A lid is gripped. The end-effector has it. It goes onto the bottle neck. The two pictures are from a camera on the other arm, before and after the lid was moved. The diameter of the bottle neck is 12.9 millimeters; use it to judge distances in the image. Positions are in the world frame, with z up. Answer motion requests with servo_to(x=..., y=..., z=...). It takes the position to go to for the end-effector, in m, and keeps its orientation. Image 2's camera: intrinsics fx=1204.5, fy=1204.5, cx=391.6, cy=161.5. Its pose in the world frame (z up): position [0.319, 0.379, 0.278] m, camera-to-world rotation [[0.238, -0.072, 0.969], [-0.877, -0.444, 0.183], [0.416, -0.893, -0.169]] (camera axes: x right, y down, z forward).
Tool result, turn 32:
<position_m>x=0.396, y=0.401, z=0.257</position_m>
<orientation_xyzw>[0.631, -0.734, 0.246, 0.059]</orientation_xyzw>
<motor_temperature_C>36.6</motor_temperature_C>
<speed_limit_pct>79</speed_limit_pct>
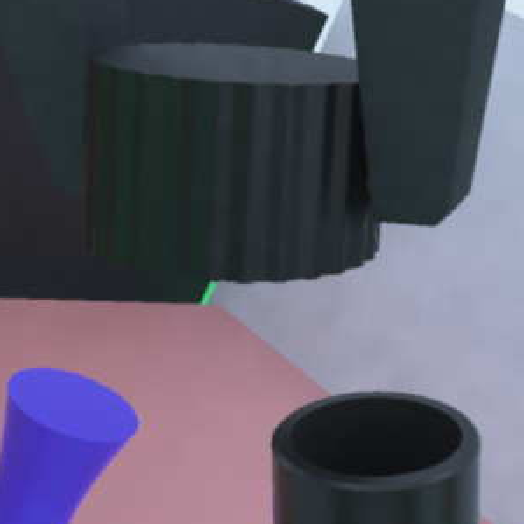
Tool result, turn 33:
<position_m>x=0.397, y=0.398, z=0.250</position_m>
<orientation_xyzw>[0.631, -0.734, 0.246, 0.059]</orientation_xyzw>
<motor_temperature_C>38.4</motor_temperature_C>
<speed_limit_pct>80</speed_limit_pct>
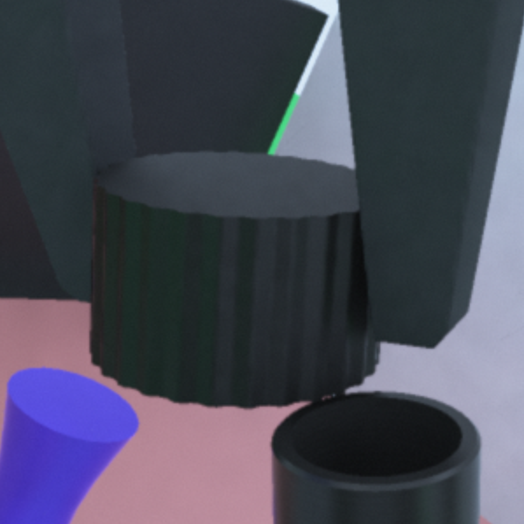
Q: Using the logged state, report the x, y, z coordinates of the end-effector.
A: x=0.397, y=0.398, z=0.250
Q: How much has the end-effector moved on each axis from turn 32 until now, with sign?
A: x=0.001, y=-0.003, z=-0.007
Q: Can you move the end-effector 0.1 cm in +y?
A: servo_to(x=0.397, y=0.399, z=0.250)
